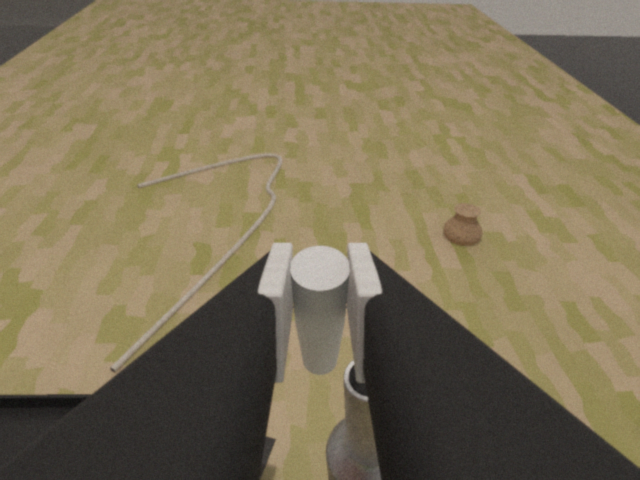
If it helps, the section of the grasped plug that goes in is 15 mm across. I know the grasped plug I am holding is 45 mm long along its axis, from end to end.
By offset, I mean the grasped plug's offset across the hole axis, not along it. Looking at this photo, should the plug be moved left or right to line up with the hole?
It should be moved right.

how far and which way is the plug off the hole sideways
16.7 mm left

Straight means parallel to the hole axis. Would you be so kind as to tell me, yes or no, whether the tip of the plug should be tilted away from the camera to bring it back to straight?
No

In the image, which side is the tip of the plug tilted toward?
Left

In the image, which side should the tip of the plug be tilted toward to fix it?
Right
